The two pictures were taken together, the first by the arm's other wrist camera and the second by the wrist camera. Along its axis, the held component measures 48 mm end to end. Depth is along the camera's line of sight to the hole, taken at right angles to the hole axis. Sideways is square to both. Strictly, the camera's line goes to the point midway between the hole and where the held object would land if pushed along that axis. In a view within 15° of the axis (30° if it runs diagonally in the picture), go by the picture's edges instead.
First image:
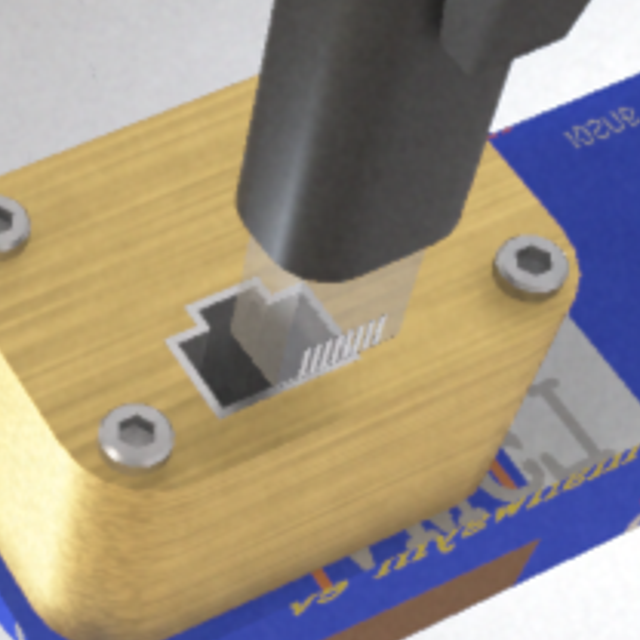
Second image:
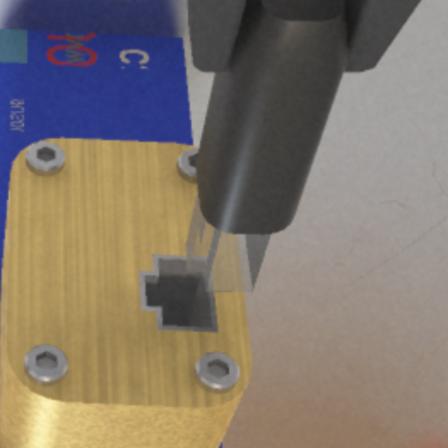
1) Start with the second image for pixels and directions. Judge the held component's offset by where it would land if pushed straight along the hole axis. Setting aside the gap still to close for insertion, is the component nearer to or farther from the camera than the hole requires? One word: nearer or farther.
farther
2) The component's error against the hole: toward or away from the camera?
Away
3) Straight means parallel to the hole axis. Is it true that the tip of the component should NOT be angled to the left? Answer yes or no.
no
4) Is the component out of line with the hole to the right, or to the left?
right
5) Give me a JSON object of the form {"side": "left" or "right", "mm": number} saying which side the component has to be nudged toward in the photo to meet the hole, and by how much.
{"side": "left", "mm": 4.0}
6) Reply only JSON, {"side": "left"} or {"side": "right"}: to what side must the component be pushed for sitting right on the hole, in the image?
{"side": "left"}
